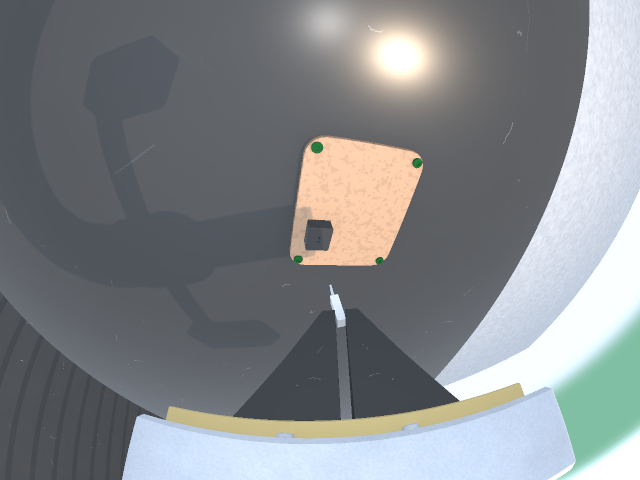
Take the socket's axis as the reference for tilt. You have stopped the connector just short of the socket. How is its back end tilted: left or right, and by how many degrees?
Right, 3°
